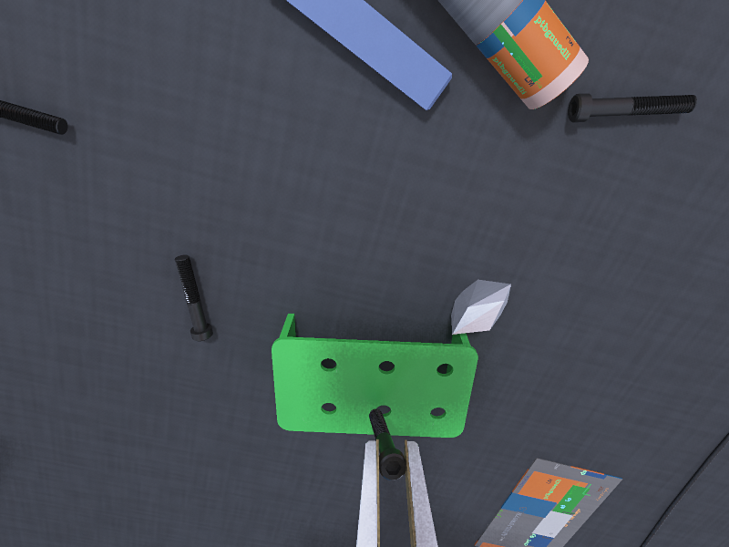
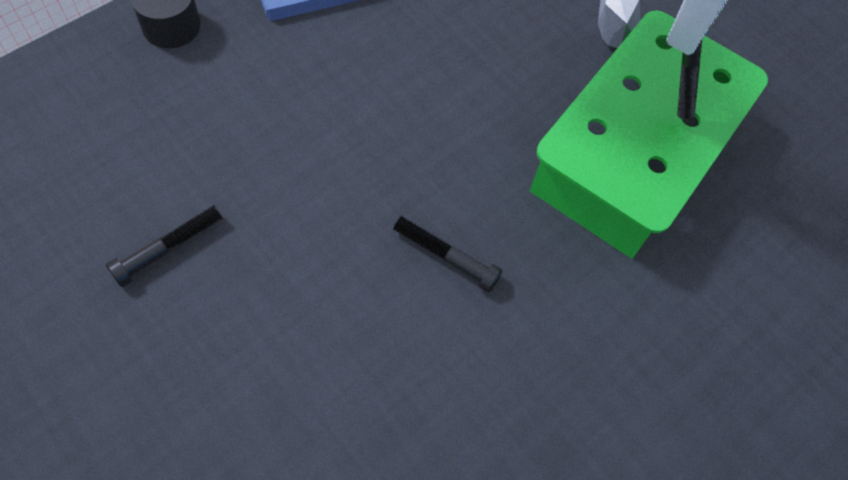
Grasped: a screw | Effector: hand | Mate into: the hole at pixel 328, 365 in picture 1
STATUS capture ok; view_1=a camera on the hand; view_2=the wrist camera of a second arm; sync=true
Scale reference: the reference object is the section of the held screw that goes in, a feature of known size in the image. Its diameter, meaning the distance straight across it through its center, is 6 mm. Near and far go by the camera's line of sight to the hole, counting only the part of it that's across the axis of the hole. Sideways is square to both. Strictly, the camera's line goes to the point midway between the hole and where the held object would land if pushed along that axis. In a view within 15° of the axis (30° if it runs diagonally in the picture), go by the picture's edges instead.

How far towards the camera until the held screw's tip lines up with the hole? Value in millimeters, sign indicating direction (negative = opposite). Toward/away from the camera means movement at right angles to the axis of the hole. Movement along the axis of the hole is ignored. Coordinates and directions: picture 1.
21.6
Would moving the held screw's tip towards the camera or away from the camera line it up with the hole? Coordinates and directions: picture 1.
Towards
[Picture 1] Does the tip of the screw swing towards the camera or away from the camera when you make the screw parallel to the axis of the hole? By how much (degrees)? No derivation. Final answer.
Towards, 22°
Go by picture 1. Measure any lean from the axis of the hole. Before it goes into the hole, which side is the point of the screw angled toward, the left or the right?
It's angled toward the left.
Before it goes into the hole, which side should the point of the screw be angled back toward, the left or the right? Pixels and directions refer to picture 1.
It should be angled back toward the right.
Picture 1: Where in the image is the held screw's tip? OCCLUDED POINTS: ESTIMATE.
x=375, y=415
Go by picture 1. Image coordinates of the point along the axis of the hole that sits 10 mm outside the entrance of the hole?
x=326, y=381
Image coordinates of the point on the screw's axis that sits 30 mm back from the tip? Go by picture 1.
x=388, y=452
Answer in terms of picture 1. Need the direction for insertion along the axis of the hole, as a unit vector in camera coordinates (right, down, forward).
[0.02, -0.44, 0.90]
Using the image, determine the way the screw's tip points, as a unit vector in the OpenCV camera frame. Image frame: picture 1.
[-0.12, -0.08, 0.99]
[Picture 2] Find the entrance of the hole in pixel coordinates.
x=597, y=126
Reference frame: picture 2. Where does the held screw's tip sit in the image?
x=686, y=114
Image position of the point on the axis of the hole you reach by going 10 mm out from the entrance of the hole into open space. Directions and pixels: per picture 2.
x=605, y=109
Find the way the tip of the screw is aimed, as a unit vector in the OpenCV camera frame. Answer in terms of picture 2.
[0.16, 0.70, 0.70]
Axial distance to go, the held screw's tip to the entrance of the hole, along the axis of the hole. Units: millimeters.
4.5 mm
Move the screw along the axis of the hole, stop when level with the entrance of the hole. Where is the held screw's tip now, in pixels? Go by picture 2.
x=681, y=122
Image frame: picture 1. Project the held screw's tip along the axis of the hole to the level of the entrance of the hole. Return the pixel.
x=375, y=407
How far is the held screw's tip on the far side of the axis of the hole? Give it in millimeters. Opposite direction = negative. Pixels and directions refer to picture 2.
17.7
